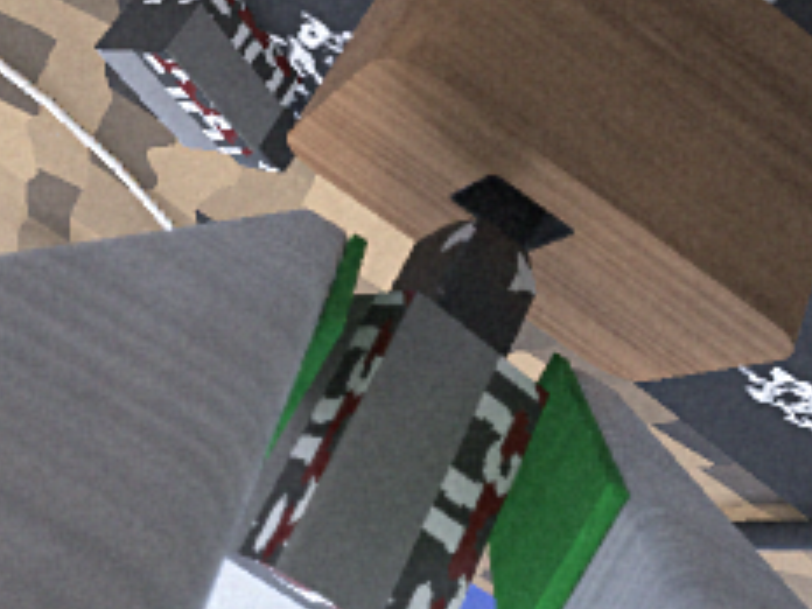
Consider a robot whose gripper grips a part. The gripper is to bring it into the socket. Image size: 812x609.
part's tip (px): (488,238)
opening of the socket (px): (510,214)
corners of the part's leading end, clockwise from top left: (447,222), (485,217), (531,255), (491,259)
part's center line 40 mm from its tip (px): (310,601)
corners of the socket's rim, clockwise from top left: (449,197), (494,174), (575,231), (524,251)
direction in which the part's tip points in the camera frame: [0.44, -0.75, 0.50]
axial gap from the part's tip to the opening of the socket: 4.9 mm
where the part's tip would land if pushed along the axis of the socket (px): (506,202)
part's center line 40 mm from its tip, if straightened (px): (311,600)
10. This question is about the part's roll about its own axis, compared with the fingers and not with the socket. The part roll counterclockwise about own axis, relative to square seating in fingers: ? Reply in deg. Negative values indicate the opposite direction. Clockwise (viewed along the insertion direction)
-21
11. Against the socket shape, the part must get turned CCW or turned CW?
CCW
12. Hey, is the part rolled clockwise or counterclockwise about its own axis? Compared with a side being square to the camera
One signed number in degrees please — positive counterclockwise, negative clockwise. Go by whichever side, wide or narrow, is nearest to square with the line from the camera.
-30
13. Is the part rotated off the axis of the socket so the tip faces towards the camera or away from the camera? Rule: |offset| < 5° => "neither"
neither
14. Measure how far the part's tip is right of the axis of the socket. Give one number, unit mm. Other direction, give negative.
-1.0
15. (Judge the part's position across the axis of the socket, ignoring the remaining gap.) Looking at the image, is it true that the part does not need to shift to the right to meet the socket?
No
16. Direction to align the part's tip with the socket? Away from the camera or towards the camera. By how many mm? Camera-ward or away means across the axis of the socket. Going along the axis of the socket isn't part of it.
away, 2.3 mm
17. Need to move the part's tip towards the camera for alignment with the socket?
no
